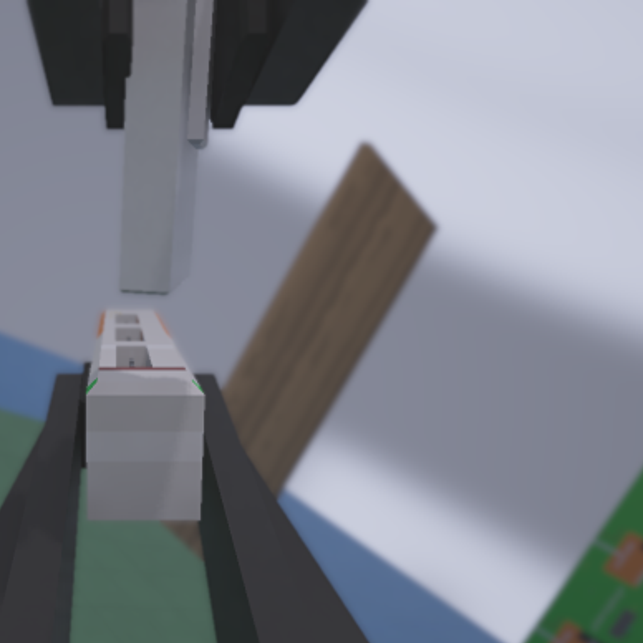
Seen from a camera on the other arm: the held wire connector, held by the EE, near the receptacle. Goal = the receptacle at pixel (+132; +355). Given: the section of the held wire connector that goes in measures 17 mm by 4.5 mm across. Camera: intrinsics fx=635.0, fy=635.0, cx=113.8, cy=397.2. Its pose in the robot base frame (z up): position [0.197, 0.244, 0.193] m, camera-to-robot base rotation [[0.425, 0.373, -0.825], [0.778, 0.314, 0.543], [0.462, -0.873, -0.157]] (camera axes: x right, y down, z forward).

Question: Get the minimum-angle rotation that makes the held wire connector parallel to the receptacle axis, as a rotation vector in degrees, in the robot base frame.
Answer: [1, -2, -1]

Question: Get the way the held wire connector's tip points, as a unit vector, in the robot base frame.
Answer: [0.12, 0.42, -0.90]

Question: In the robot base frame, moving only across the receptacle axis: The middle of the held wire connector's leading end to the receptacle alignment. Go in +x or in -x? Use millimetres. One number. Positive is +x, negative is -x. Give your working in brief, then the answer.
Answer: Move right ≈ -3.0 mm, along [0.46, 0.76, 0.46]
Move away from the camera ≈ 28.1 mm, along [-0.87, 0.48, 0.08]
x: -3.0 × 0.46 + 28.1 × -0.87 = -25.8 mm
Final answer: -25.8

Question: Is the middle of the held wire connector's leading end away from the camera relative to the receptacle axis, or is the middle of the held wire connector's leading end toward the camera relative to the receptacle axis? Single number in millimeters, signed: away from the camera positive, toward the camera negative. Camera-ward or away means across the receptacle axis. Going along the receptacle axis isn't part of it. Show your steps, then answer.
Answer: Tip at [158, 285], receptacle at [132, 355]
Gap along the axis ≈ 12.2 mm
Pushed straight in, it lands at [156, 404]
Its miss has a component of 47.1 px toward the camera
Scale that way ≈ 1.68 px/mm
Offset = 47.1 / 1.68 = 28.0 mm
Final answer: -28.0

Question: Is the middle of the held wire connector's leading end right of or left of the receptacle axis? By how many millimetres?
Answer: 3.0 mm right

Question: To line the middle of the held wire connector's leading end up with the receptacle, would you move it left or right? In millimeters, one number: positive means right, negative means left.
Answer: -3.0

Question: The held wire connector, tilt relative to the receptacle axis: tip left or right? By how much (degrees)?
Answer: 2° left

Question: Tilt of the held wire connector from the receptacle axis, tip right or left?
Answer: left

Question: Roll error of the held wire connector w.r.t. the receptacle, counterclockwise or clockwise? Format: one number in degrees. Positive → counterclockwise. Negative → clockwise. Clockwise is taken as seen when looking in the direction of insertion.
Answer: -13

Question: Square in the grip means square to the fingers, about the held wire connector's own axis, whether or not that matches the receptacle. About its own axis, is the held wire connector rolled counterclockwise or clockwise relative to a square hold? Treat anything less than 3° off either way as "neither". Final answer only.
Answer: clockwise
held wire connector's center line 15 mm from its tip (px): [167, 122]
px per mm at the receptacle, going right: 6.8
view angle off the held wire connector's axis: 84°
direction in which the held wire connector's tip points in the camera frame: [-0.04, 0.96, 0.28]
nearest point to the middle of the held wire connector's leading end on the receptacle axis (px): [133, 271]
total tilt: 3°
